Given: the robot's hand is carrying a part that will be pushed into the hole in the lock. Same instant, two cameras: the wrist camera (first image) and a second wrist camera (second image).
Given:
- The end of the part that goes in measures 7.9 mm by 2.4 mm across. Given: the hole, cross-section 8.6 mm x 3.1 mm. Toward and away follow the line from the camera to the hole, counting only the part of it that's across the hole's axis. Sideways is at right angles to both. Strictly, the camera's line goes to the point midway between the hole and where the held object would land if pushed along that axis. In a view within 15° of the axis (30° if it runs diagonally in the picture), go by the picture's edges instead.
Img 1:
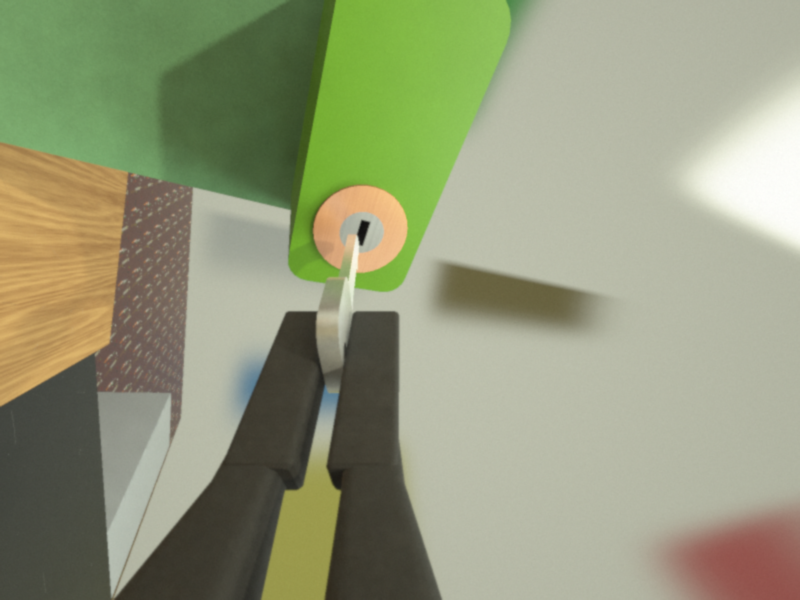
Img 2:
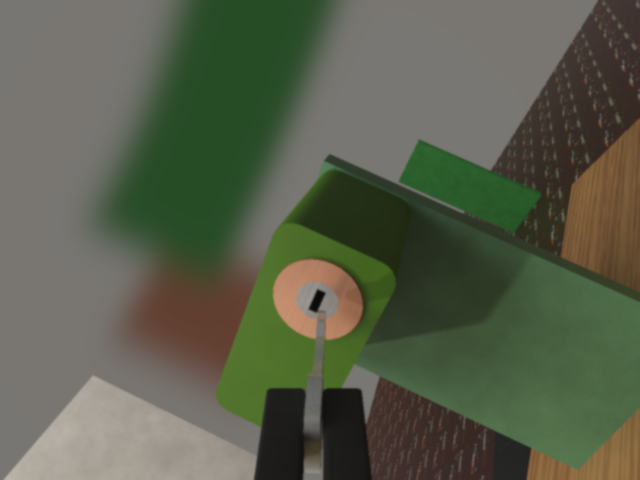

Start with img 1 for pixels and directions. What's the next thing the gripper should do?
Tilt the part's rear end 10.3° right and 6.4° farther from the camera, pivoting on its leading end. Turn it 20.8° clockwise, as seen from its rear end. Shift the part 3.1 mm right and 0.9 mm farther from the camera. Then slide it straight in.
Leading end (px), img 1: [354, 243]
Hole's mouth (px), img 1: [362, 233]
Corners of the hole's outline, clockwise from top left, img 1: [361, 219], [370, 221], [362, 246], [353, 244]
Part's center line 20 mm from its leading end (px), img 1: [348, 277]
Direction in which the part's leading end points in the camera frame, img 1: [-0.05, -0.57, 0.82]
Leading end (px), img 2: [322, 313]
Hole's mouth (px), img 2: [317, 301]
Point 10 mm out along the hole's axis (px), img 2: [308, 318]
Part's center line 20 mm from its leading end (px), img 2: [318, 359]
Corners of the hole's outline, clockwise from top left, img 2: [317, 288], [326, 292], [316, 313], [308, 309]
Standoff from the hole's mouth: 6.3 mm
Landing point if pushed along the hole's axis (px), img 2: [326, 303]
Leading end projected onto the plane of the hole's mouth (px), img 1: [351, 233]
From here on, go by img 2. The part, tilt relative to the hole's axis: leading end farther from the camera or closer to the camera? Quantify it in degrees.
0.0°
